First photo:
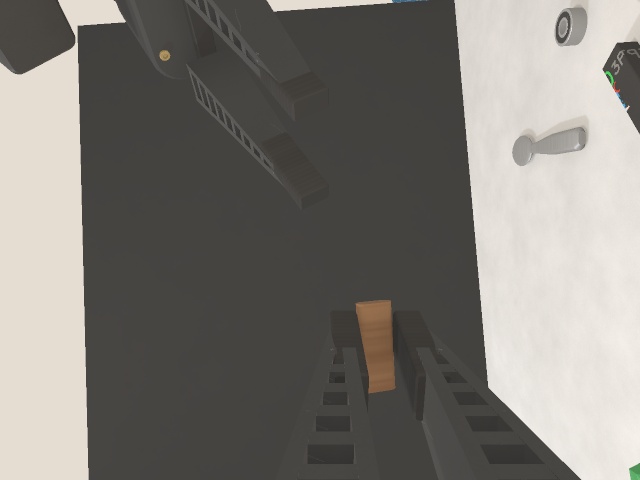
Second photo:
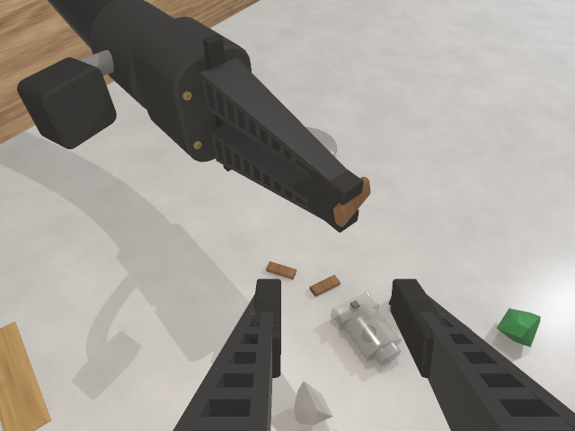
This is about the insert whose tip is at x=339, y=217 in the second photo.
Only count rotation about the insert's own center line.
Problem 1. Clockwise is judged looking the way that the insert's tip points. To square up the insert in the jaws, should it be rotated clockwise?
No
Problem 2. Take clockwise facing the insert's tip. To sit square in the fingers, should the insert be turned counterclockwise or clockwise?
Clockwise
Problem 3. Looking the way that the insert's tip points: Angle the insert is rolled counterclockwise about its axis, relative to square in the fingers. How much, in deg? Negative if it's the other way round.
-16
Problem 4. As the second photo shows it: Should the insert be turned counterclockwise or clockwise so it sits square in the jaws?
Clockwise
